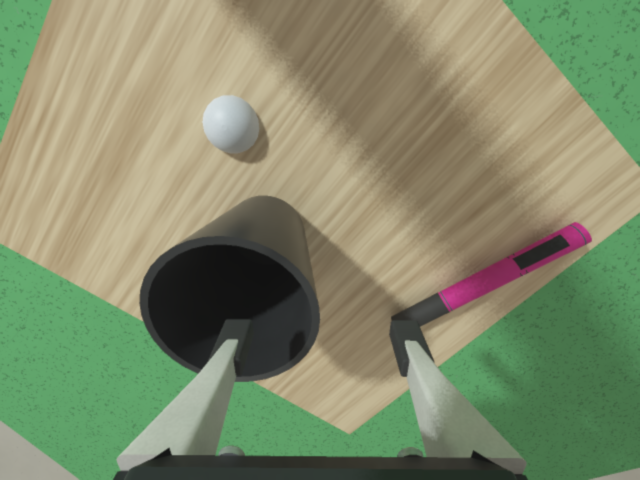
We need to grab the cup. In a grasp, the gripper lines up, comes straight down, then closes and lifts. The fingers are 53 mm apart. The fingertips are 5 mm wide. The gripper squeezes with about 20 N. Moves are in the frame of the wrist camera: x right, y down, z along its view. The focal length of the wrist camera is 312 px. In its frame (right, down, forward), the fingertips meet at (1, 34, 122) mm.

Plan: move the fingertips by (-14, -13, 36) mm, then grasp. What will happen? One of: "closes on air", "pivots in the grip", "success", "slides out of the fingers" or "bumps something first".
success

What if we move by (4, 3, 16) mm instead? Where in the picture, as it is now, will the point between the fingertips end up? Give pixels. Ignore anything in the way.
(329, 324)

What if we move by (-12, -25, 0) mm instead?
(289, 264)

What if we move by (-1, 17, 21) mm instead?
(319, 352)

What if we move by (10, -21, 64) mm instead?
(337, 262)

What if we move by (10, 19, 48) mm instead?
(339, 337)

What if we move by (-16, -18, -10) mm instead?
(277, 284)

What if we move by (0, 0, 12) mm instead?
(321, 319)
